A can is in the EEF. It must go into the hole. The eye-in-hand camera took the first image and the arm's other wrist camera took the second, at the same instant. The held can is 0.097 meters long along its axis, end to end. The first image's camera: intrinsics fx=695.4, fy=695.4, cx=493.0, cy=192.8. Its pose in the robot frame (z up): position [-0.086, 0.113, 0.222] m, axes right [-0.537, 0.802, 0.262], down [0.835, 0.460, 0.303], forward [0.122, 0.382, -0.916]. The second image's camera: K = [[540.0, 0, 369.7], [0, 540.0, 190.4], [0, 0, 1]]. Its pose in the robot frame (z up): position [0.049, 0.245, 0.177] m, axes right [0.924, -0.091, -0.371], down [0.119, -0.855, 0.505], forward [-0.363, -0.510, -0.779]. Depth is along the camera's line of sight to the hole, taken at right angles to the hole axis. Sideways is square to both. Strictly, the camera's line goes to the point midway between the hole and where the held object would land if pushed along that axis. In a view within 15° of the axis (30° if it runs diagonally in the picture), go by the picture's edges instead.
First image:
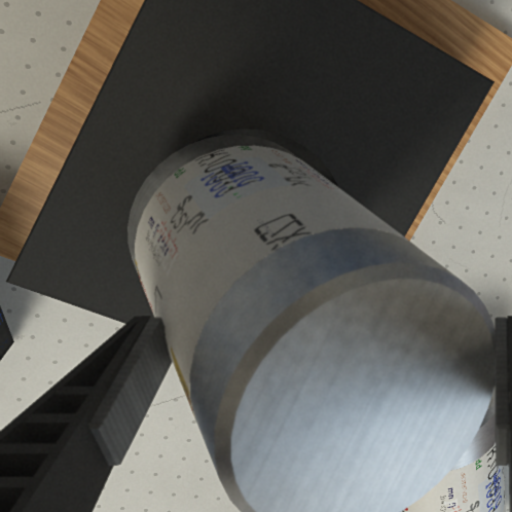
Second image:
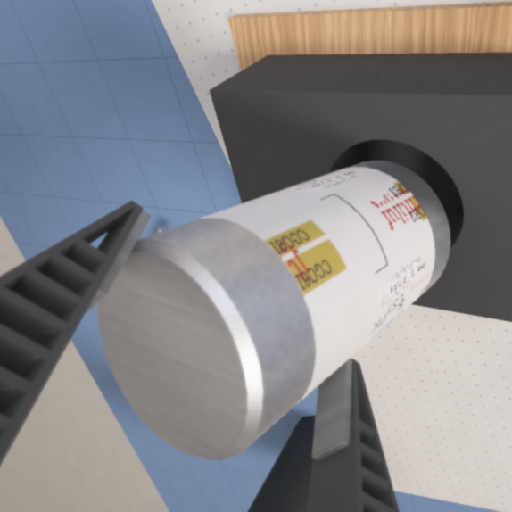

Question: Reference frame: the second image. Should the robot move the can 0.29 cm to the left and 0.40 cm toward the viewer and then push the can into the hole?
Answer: No. Swing the can's back end 16° to the right and 10° away from the viewer, pivoting on its leading end. Then make that move, and guide it straight in.
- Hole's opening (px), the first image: (249, 219)
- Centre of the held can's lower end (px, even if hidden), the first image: (230, 223)
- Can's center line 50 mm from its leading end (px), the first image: (288, 296)
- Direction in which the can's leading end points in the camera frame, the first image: [-0.55, -0.29, 0.78]
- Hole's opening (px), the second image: (392, 205)
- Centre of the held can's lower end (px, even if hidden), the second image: (386, 229)
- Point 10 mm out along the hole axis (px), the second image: (383, 219)
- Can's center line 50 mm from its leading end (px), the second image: (301, 278)
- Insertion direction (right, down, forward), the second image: [0.37, -0.50, 0.78]
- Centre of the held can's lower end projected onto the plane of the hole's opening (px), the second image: (394, 216)
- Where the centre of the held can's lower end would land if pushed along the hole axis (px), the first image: (233, 213)
